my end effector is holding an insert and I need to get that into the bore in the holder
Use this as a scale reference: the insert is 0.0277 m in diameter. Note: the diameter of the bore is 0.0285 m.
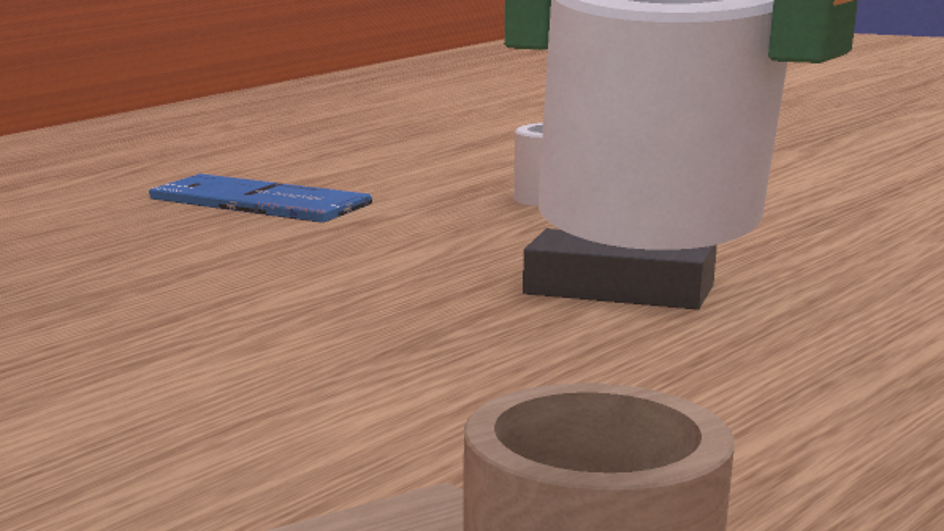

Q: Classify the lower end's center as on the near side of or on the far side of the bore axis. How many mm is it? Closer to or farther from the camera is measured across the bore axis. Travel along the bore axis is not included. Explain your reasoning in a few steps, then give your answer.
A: Lower end at [648, 206], bore at [596, 429]
Gap along the axis ≈ 33.2 mm
Pushed straight in, it lands at [632, 441]
Its miss has a component of 9.9 px to the near side
Scale that way ≈ 2.85 px/mm
Offset = 9.9 / 2.85 = 3.5 mm
Final answer: 3.5 mm to the near side

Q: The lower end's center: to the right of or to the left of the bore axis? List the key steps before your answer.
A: Lower end at [648, 206], bore at [596, 429]
Gap along the axis ≈ 33.2 mm
Pushed straight in, it lands at [632, 441]
Its miss has a component of 37.4 px right
Scale that way ≈ 7.39 px/mm
Offset = 37.4 / 7.39 = 5.1 mm
Final answer: right

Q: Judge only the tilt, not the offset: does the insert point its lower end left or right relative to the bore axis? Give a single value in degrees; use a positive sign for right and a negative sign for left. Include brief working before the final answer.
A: Lower end at [648, 206]
20 mm back along its center line: [665, 49]
If it were straight, that would be at [658, 45]
The difference has a component of 6.9 px right
At about 8.62 px/mm, that's 6.9 / 8.62 = 0.8 mm
Its back end leans asin(0.8 / 20) = 2° that way, so its lower end points left
Final answer: -2

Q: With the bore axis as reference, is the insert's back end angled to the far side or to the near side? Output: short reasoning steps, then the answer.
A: Lower end at [648, 206]
20 mm back along its center line: [665, 49]
If it were straight, that would be at [658, 45]
The difference has a component of 3.0 px to the near side
At about 1.11 px/mm, that's 3.0 / 1.11 = 2.7 mm
Its back end leans asin(2.7 / 20) = 8° that way, so its lower end points to the far side
Final answer: near side

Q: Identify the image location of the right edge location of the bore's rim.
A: [701, 435]

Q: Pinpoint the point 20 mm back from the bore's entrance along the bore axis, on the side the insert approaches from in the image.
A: [603, 295]

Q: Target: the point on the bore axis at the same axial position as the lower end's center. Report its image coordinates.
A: [608, 199]
